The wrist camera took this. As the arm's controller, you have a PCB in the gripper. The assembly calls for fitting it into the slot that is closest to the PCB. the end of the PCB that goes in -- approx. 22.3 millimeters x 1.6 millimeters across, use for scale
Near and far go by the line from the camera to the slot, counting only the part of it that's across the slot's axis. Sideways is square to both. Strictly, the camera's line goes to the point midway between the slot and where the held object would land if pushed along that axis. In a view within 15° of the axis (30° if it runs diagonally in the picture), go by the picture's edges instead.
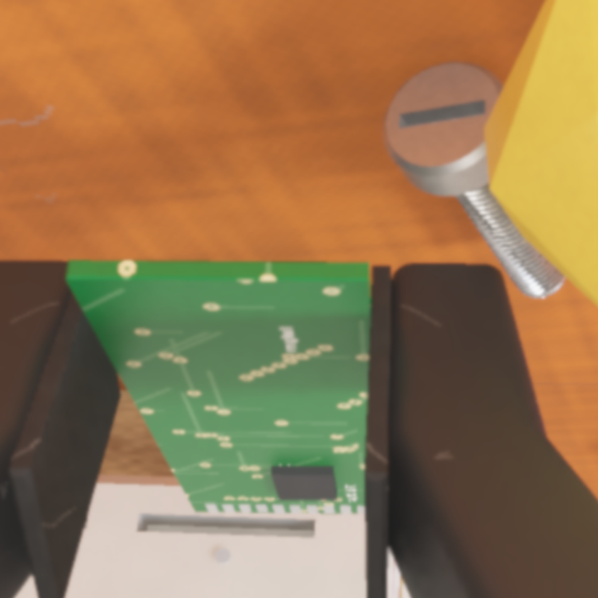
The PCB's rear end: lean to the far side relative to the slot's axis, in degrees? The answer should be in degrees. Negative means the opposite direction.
-1
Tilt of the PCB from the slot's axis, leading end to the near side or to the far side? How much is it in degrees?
Far side, 1 degree
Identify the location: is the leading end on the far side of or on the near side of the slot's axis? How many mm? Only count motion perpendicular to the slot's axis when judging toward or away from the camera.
Near side, 4.5 mm
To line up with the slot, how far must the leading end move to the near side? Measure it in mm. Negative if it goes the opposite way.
-4.5
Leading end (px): (287, 507)
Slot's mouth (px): (226, 525)
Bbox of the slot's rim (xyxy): [136, 513, 315, 537]
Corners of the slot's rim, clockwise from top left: (138, 513), (315, 519), (314, 537), (136, 531)
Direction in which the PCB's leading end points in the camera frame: [0.02, 0.42, 0.91]
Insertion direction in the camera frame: [0.04, 0.43, 0.90]
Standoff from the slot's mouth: 11.2 mm
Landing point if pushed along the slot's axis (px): (295, 529)
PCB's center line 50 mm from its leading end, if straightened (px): (233, 355)
